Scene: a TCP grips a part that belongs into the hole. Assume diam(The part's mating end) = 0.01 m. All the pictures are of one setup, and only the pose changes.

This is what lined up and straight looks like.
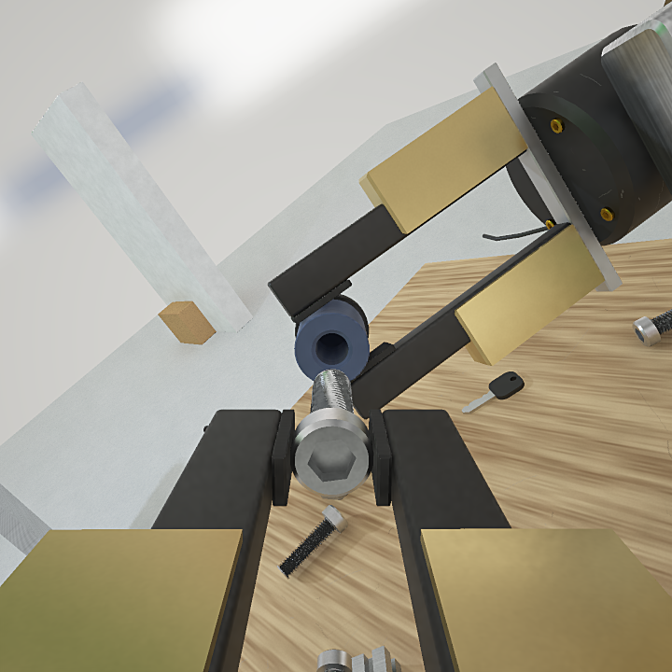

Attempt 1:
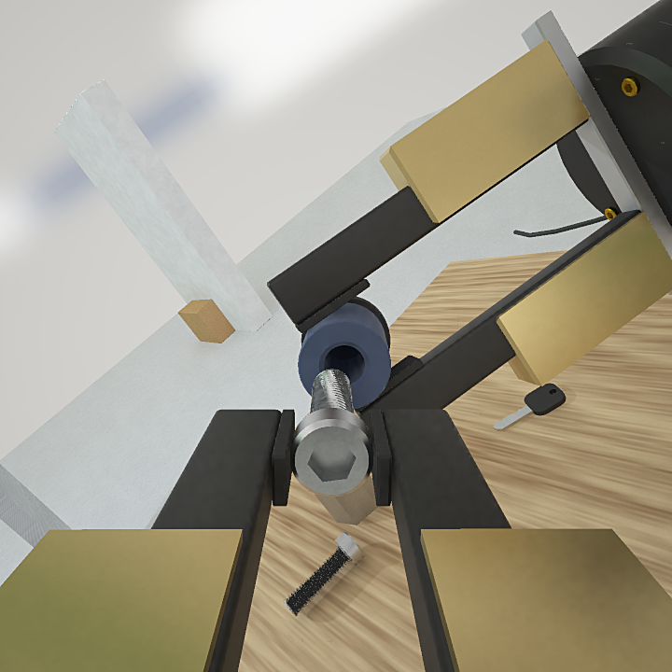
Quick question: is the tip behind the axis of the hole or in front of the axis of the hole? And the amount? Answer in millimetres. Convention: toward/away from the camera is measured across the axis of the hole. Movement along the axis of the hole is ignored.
Behind, 5 mm
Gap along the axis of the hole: 2 mm

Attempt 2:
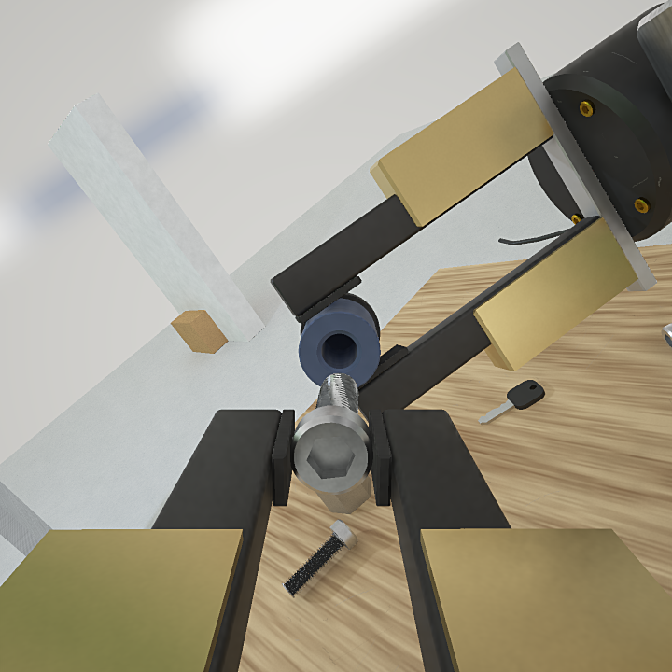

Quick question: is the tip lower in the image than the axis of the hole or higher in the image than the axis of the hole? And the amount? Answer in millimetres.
Lower, 5 mm

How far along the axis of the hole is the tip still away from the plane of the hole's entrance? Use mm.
Hard to tell when looking along the axis: roughly 17 to 35 mm. A look from the side would help.
